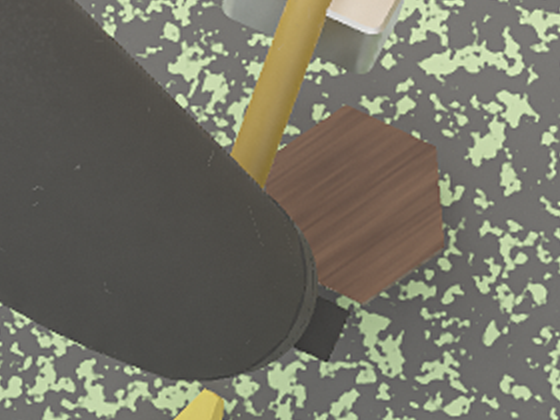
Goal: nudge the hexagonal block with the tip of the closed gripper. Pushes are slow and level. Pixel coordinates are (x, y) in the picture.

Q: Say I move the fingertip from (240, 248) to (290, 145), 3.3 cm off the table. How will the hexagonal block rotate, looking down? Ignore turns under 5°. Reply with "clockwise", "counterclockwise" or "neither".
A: clockwise
